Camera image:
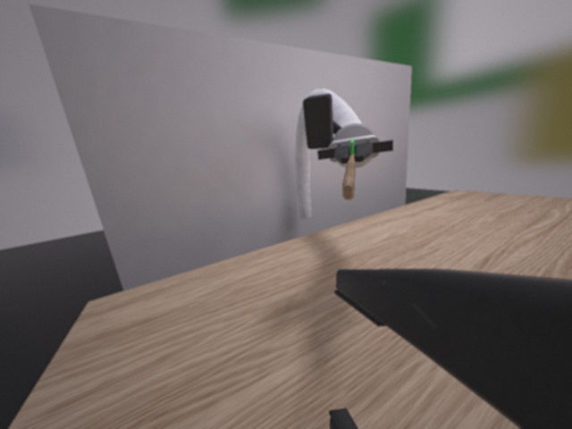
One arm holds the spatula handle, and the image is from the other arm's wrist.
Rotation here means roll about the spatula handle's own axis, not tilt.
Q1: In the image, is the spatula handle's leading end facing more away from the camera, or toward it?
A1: Toward
